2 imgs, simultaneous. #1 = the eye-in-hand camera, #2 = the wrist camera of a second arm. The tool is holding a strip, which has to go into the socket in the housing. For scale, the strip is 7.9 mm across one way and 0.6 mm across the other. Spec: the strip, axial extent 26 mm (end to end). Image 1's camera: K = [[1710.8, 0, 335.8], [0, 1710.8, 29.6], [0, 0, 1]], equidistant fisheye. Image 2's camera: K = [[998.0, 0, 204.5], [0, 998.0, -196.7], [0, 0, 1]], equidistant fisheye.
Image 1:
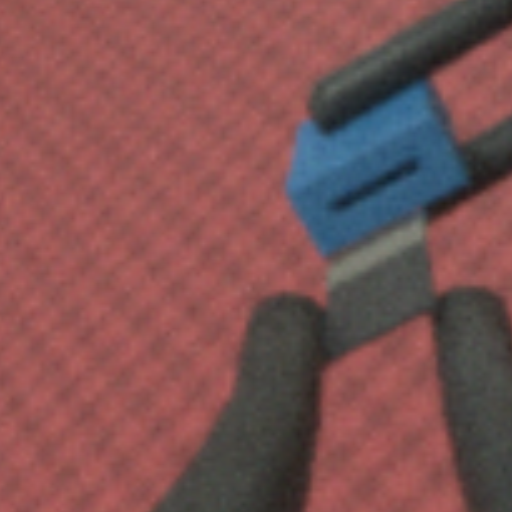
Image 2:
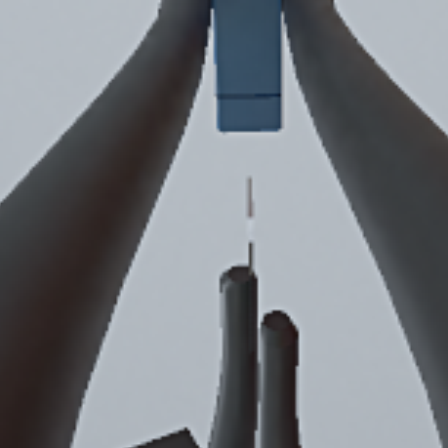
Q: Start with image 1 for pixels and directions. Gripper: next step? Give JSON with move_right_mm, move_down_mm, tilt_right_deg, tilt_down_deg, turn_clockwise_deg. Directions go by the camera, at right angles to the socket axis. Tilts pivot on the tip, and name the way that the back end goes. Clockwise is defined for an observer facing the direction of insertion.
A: {"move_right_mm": 0.2, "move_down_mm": 0.1, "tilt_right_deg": 0, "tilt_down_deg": 0, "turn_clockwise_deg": 0}

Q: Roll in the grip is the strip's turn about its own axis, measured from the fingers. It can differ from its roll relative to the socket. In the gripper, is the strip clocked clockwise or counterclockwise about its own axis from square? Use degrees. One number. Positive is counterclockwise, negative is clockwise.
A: +27

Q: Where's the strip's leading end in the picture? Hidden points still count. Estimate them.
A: (376, 233)

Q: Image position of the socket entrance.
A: (376, 187)

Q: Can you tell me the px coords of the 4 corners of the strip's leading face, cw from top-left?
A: (328, 253), (419, 205), (423, 212), (332, 260)

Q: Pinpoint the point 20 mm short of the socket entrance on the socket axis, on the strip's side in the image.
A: (378, 247)

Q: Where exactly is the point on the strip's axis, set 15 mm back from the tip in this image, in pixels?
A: (378, 286)

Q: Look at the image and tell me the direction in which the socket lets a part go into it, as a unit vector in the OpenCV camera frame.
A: [0.02, -0.13, 0.99]

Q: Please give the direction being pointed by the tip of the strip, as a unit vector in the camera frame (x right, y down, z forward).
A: [0.01, -0.12, 0.99]

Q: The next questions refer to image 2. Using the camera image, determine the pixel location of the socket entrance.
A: (249, 96)

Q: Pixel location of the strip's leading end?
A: (250, 197)

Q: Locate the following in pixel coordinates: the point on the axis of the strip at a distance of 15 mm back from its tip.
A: (251, 279)

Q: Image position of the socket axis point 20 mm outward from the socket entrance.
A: (251, 220)

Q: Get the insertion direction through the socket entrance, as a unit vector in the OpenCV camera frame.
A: [-0.04, -0.94, -0.33]

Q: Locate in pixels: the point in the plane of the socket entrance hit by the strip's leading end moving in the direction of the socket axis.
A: (247, 95)

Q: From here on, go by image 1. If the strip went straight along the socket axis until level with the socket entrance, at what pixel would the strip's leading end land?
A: (374, 186)
